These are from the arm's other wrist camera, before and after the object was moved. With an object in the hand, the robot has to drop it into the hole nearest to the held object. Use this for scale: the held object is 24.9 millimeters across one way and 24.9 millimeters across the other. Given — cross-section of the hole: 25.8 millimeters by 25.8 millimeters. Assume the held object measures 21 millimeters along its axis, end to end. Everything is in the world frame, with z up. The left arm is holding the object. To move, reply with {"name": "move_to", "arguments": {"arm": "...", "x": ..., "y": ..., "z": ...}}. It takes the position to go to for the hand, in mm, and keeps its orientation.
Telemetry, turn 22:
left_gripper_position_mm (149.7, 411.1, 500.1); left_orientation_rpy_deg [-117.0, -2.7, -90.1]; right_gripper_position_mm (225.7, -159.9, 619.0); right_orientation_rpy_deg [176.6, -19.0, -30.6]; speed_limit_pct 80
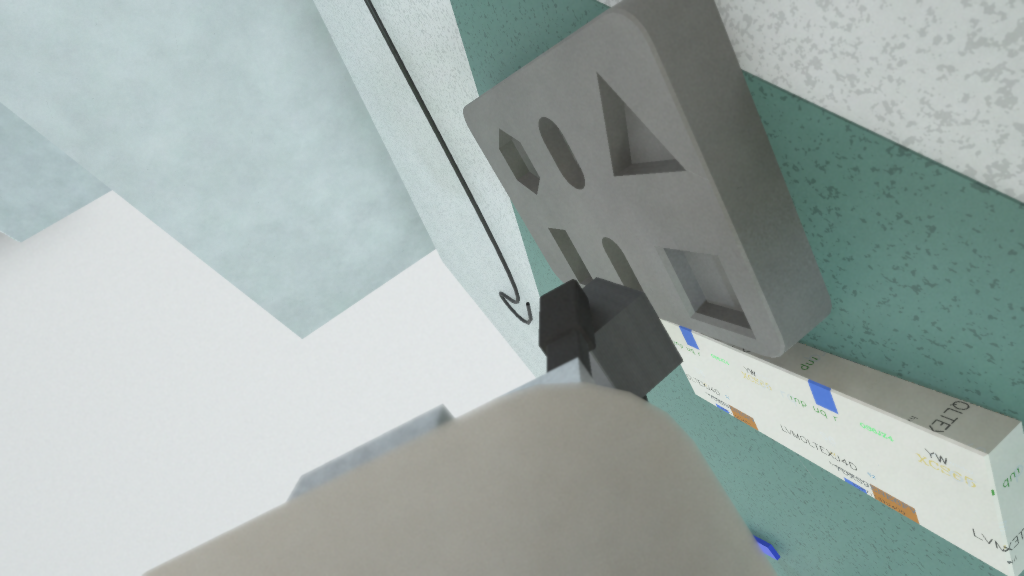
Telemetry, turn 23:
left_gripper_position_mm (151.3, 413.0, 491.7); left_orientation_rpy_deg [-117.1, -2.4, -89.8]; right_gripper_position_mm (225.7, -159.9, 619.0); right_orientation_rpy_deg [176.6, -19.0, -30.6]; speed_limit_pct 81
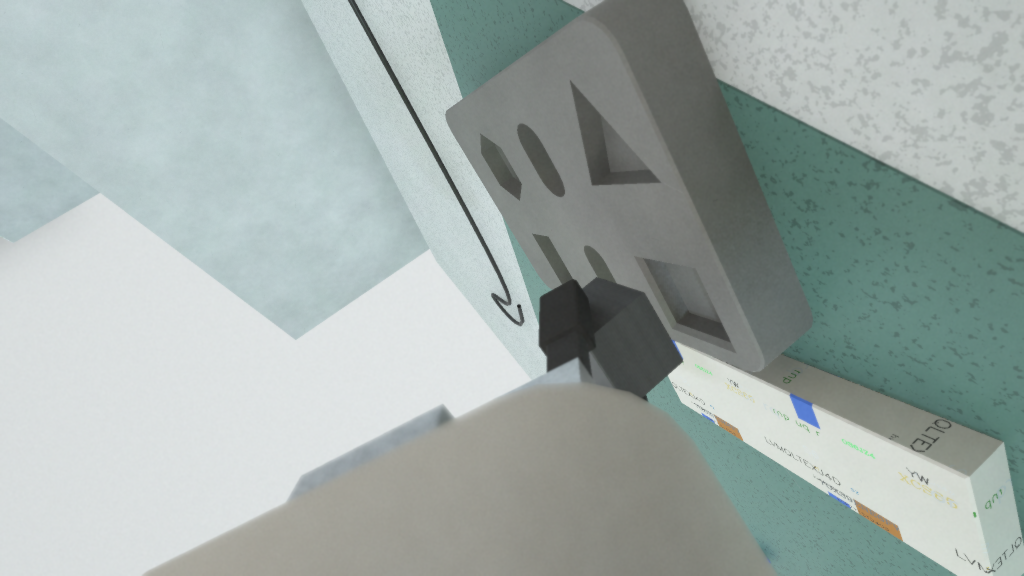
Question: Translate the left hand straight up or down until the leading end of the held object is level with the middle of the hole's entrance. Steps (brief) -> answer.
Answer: Now at (151.3, 413.0, 491.7)
Move by (0.0, 0.0, -13.2)
x: 151.3 + 0.0 = 151.3
y: 413.0 + 0.0 = 413.0
z: 491.7 - 13.2 = 478.5
So: {"name": "move_to", "arguments": {"arm": "left", "x": 151.3, "y": 413.0, "z": 478.5}}
